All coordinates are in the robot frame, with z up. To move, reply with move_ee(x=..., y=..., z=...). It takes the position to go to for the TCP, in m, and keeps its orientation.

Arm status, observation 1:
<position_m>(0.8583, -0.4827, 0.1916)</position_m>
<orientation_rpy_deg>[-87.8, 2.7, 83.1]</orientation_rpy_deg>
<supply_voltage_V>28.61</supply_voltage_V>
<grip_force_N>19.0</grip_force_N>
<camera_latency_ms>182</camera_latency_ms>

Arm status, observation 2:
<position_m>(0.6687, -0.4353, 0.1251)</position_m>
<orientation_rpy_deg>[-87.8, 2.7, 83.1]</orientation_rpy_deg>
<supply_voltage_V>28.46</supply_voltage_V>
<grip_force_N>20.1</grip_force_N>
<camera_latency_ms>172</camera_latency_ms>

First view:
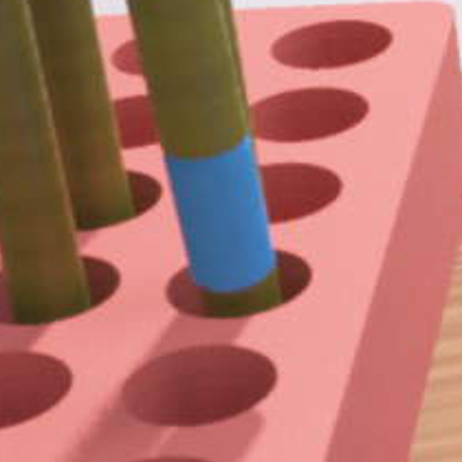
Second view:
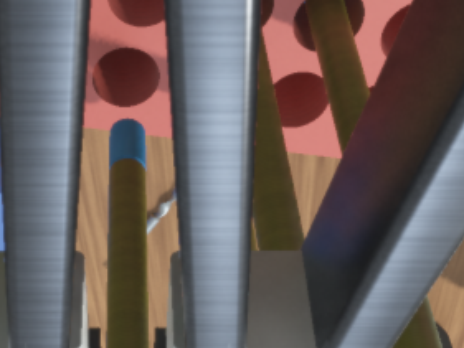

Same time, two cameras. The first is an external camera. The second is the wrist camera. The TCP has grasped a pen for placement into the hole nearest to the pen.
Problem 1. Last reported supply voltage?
28.46 V
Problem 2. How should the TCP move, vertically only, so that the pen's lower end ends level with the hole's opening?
move_ee(x=0.6687, y=-0.4353, z=0.1141)
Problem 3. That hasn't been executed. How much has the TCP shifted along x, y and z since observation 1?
(-0.1896, 0.0474, -0.0665)
